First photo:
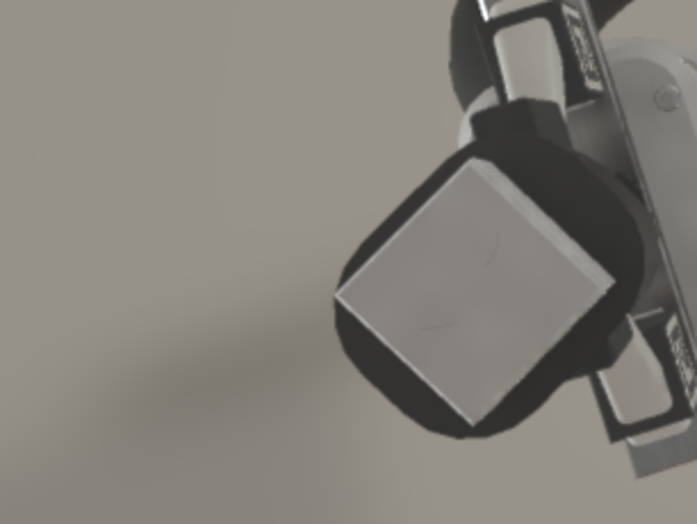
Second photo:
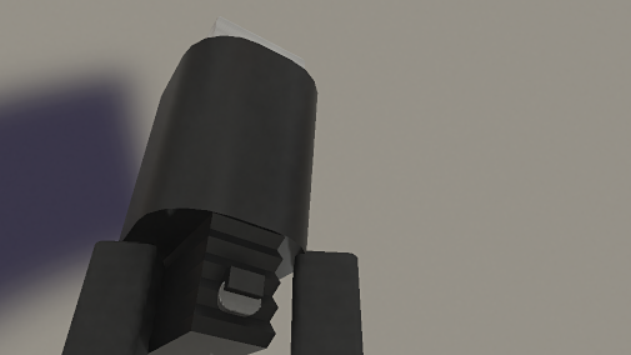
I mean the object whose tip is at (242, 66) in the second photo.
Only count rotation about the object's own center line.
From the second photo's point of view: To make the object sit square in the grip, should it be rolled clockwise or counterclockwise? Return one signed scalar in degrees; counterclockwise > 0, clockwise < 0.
28

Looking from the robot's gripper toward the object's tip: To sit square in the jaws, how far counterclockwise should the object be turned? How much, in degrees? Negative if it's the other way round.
28

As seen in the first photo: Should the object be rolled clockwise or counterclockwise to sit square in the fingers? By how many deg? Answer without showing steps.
Clockwise, 28°
